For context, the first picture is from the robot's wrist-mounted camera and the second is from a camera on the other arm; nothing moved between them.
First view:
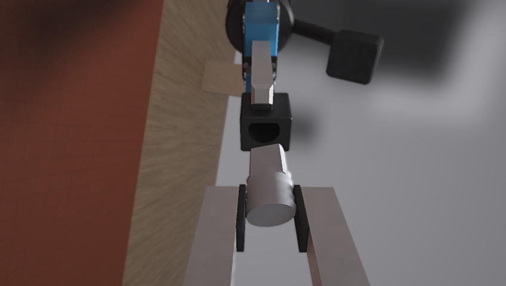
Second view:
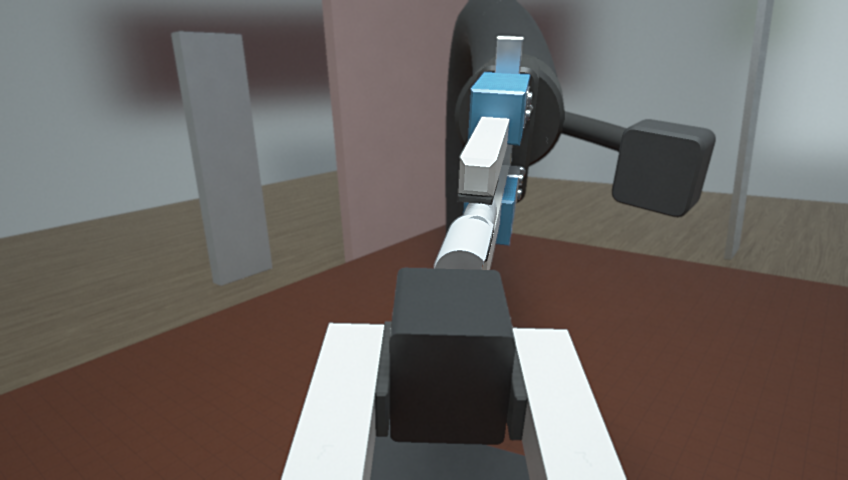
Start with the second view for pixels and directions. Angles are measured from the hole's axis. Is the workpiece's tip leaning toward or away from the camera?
It's leaning toward the camera.
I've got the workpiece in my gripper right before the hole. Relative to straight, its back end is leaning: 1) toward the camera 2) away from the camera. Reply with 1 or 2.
2
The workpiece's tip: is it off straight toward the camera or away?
Toward, by 2°.
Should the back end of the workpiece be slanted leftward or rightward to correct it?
It should be slanted leftward.
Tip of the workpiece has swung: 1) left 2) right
1
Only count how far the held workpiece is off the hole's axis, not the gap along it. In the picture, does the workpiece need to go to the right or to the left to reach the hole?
It needs to go to the left.
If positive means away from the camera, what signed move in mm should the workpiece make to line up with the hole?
+0.8 mm
